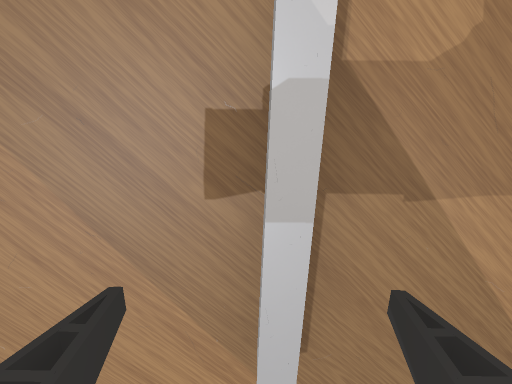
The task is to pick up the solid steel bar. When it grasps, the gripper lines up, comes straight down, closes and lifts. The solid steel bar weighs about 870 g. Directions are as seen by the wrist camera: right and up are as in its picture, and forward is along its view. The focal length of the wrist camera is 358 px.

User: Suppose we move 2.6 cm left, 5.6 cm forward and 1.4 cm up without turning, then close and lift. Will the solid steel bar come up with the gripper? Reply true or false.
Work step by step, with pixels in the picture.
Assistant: Open fingertips: (114, 238) and (298, 240)
Their height above the table: 1.2 cm
Way in: a finger hits the solid steel bar at (309, 260).
Answer: false

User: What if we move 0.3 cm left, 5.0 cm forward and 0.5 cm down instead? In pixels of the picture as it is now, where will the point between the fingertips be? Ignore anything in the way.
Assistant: (250, 279)

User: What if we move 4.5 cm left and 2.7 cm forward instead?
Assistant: (152, 281)
